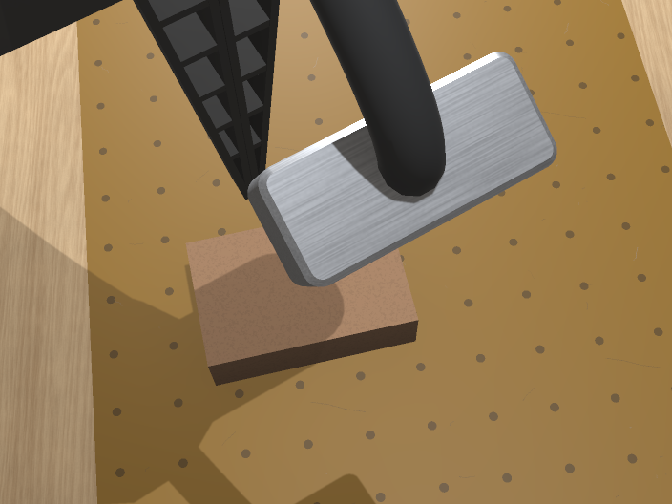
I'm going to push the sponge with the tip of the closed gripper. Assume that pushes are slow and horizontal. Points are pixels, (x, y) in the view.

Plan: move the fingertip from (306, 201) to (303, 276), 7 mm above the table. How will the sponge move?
It slides along with almost no turn.
